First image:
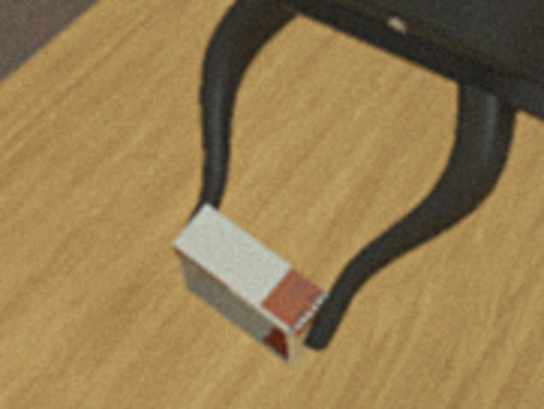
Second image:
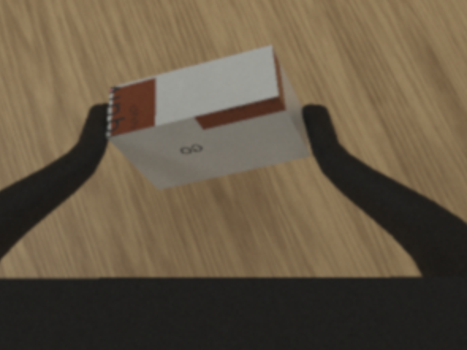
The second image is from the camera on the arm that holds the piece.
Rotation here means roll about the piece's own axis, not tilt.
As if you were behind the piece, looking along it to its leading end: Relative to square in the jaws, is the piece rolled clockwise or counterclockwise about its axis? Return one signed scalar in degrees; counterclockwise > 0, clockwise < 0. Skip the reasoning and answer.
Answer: 21

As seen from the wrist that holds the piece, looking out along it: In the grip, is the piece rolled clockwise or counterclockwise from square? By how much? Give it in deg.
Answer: 21° counterclockwise

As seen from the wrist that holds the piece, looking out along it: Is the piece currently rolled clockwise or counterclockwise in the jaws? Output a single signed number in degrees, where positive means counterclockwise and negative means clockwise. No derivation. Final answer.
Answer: 21
